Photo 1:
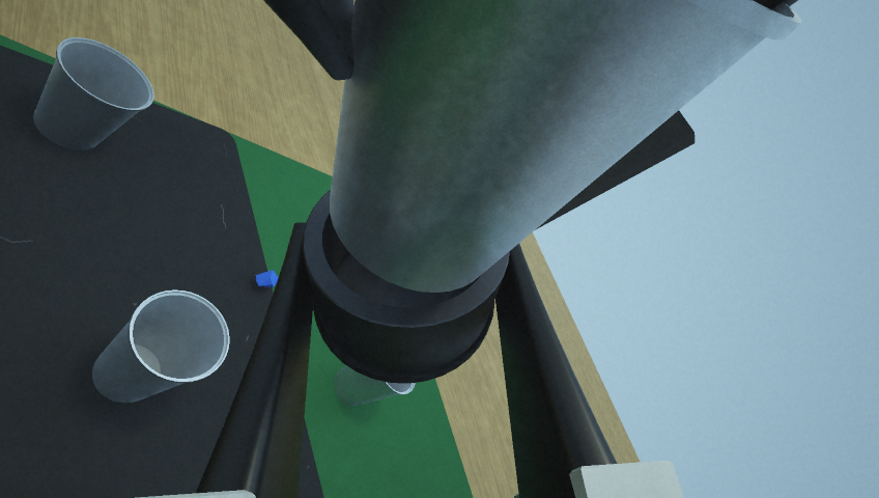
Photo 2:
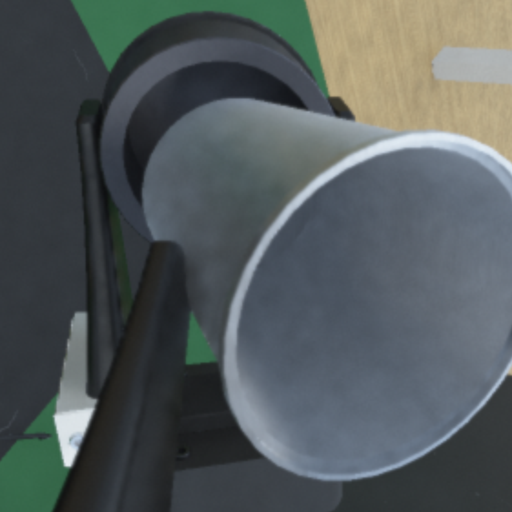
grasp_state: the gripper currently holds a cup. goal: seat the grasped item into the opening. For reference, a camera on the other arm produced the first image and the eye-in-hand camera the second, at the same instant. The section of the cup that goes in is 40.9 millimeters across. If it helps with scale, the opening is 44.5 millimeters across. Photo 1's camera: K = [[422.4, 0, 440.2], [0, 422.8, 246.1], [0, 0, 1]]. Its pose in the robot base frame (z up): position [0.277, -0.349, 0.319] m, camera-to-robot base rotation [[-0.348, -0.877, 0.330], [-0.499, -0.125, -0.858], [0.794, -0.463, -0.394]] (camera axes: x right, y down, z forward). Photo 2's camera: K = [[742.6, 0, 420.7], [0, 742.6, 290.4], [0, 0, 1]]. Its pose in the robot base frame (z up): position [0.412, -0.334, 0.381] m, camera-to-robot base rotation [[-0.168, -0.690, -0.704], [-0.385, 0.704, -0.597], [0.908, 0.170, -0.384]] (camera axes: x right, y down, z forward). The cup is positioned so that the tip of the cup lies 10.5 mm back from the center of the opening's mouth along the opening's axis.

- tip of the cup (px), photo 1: (415, 218)
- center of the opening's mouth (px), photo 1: (408, 233)
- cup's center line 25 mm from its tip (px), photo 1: (460, 138)
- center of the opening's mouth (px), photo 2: (226, 160)
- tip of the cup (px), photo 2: (236, 191)
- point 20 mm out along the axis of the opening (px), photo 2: (233, 188)
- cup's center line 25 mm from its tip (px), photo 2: (286, 229)
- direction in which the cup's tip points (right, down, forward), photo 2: [-0.57, -0.40, 0.72]
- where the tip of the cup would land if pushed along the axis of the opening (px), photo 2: (233, 176)
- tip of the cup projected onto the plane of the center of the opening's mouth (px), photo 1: (413, 245)
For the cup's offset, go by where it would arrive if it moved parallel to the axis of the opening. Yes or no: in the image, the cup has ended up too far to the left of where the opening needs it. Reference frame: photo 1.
No
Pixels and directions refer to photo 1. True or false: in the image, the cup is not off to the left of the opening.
True
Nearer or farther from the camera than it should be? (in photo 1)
nearer
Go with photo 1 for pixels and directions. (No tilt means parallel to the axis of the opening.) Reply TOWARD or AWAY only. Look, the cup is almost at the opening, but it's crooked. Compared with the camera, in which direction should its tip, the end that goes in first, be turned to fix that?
AWAY
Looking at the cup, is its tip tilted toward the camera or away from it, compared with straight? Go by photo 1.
toward
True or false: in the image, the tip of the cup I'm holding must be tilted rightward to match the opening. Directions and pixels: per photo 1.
True
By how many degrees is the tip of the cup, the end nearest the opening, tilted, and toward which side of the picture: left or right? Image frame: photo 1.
18° to the left
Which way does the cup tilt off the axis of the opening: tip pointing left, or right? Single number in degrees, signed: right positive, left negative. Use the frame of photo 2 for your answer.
-18
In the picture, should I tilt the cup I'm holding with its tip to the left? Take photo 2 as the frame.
No
